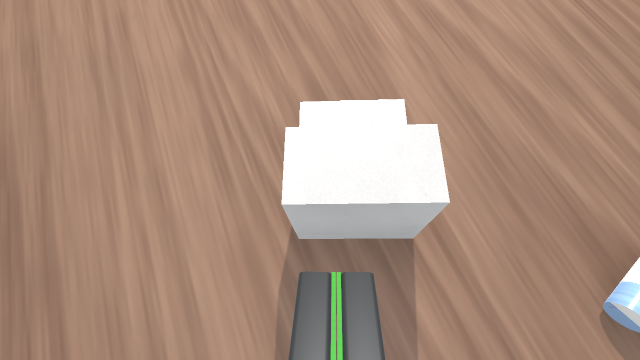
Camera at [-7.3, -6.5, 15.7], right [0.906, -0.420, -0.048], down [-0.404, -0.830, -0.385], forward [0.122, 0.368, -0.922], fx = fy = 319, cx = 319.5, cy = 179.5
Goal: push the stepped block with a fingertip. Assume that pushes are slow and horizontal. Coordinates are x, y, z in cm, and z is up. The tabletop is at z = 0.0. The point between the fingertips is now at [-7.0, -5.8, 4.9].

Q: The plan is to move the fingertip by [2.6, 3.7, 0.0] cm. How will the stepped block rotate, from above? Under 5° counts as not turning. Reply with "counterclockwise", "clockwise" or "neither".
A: neither
